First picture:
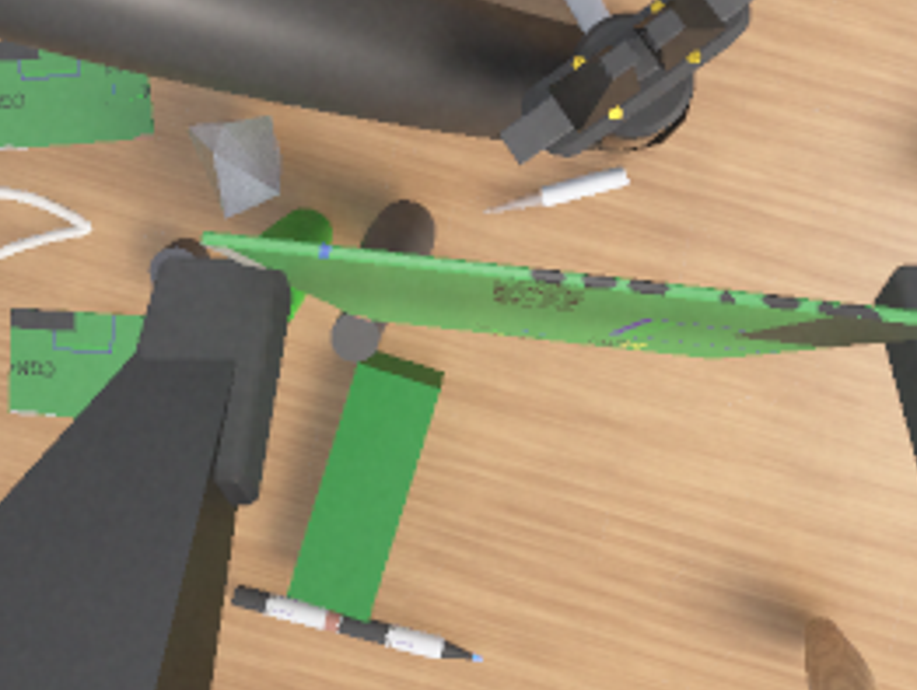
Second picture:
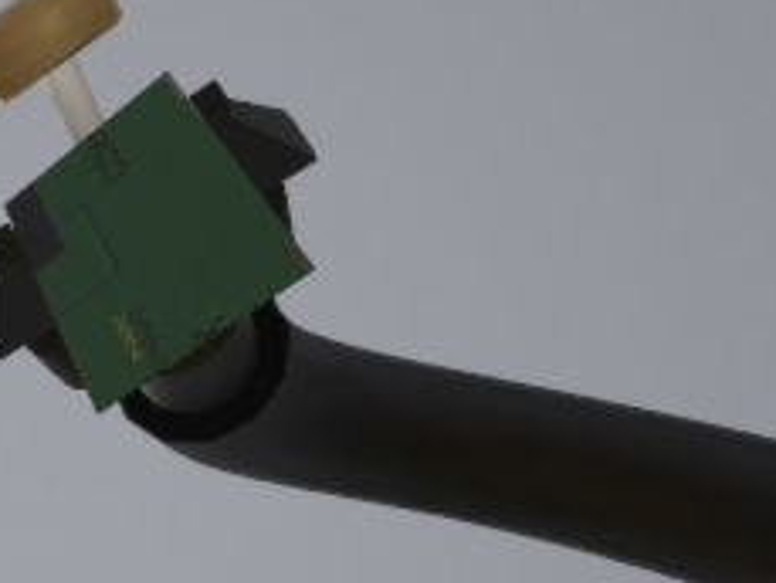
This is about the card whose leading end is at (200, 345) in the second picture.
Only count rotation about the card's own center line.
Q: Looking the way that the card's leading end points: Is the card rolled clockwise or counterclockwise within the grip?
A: Clockwise
